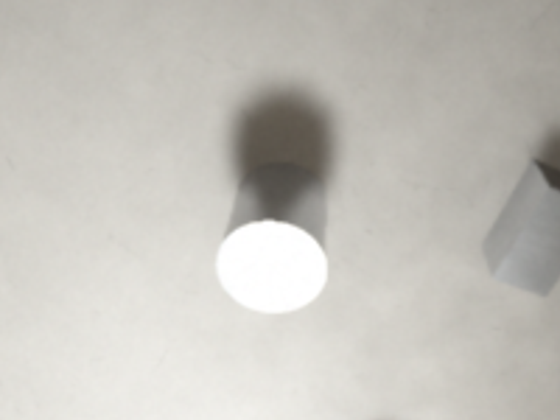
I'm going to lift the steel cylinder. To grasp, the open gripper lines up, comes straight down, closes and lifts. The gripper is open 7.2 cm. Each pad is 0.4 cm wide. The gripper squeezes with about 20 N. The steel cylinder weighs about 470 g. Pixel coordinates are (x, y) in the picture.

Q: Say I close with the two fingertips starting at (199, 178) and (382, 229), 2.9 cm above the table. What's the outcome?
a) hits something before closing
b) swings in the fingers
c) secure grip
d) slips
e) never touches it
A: d
